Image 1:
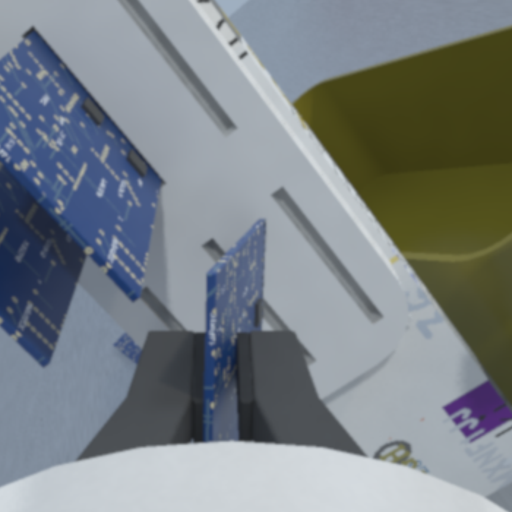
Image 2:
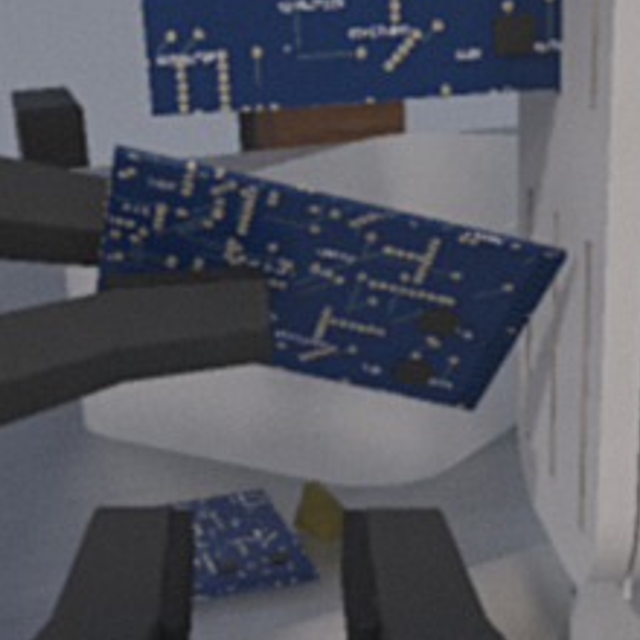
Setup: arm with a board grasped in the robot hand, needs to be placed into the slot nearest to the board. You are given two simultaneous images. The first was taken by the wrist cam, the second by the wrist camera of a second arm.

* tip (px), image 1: (259, 305)
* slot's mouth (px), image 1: (261, 305)
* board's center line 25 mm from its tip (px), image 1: (244, 333)
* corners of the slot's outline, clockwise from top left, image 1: (201, 245), (212, 237), (316, 360), (305, 368)
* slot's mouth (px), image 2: (553, 351)
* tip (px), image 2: (517, 337)
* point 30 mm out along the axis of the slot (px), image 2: (360, 364)
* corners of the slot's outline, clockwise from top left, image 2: (553, 209), (558, 214), (553, 483), (549, 475)
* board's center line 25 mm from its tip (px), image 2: (359, 302)
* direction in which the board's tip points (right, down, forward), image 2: [0.97, 0.20, 0.11]
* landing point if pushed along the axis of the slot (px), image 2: (556, 335)
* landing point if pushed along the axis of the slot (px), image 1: (258, 294)

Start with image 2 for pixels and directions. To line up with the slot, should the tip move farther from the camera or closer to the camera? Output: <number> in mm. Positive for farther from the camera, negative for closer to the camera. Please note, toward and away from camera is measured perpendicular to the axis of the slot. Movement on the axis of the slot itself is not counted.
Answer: +2.2

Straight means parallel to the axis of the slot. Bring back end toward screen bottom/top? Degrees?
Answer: Toward screen bottom, 16°

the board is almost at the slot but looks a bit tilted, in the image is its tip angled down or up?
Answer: its tip is angled down.

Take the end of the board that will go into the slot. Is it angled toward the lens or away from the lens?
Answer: Away from the lens

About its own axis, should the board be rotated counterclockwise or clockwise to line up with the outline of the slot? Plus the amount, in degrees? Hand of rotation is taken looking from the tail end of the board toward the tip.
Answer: 38° counterclockwise

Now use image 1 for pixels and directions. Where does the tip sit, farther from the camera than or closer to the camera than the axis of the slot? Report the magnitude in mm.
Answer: 3.2 mm closer

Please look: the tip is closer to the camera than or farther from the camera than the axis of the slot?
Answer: closer
